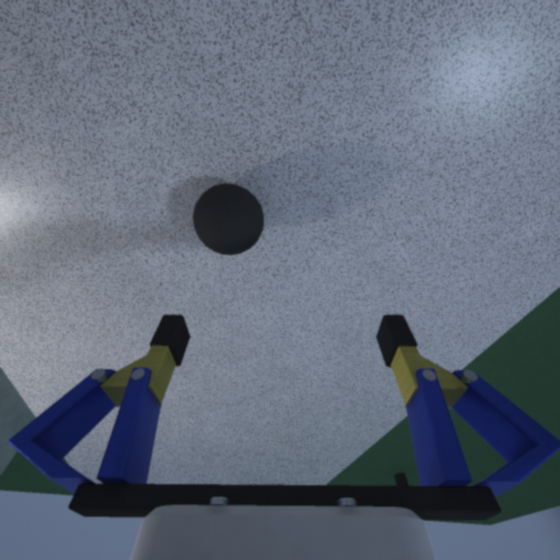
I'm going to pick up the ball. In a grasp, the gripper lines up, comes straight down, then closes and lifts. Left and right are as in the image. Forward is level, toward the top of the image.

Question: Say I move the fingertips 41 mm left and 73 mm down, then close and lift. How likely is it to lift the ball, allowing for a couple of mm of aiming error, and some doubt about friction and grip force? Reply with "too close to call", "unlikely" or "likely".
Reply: unlikely
